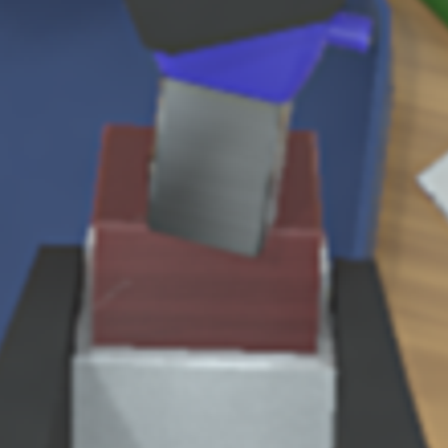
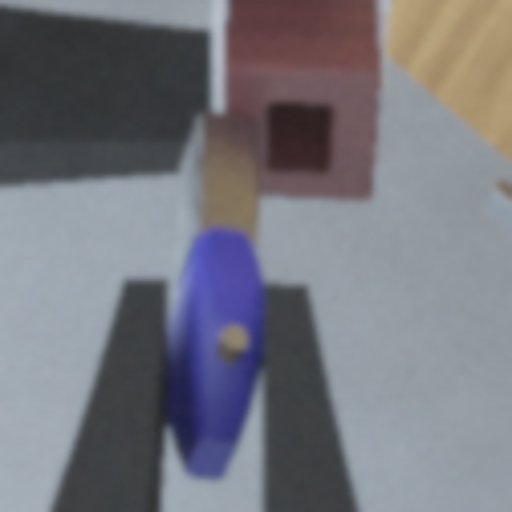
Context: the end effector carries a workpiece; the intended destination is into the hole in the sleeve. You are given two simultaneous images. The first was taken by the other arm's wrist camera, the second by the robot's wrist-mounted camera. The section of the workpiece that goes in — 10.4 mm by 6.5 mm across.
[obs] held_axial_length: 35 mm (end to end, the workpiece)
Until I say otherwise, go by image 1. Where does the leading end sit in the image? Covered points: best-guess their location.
[209, 223]

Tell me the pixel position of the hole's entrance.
[208, 174]

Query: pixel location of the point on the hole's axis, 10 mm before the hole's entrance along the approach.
[210, 77]

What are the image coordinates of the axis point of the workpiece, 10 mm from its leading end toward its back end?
[223, 123]

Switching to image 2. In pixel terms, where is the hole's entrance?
[299, 138]

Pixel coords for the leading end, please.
[220, 141]

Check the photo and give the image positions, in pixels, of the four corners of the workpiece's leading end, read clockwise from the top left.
[201, 109], [259, 118], [238, 172], [182, 163]

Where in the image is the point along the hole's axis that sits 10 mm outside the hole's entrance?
[300, 214]

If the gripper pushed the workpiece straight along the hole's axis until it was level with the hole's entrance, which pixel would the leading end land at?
[220, 136]

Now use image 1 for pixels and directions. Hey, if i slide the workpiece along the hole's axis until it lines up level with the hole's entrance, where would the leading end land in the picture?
[209, 230]

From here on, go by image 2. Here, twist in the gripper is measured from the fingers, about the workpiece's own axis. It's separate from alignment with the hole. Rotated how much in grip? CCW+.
-12.2°

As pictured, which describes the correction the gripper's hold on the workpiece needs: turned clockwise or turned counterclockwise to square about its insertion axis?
It needs to be turned counterclockwise.

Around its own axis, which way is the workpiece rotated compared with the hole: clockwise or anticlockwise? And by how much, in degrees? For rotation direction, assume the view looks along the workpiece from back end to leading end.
Clockwise, 12.2°

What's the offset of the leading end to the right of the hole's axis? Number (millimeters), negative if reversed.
-8.3

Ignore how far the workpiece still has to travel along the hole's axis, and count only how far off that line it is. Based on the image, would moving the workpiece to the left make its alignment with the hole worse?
Yes

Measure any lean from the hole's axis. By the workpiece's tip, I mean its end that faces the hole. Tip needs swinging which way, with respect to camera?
Away from the camera.

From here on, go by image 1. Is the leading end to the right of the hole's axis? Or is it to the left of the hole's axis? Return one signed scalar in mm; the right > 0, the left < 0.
0.2
